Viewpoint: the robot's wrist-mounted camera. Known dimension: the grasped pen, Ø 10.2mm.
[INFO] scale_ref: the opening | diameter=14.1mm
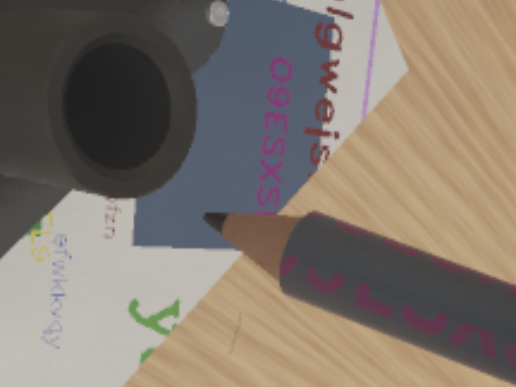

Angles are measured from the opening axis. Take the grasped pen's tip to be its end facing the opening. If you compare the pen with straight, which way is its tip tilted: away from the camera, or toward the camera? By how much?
Toward the camera, 19 degrees
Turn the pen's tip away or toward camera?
away
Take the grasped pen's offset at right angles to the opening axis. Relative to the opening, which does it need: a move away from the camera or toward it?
toward
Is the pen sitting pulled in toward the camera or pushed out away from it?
Pushed out away from the camera, 6 mm.
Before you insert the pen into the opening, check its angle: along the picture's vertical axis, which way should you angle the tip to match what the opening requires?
Down
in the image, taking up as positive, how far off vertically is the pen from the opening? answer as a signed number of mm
-10 mm
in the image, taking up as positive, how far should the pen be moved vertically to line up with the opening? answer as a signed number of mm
+10 mm
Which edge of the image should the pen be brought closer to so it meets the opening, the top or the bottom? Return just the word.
top
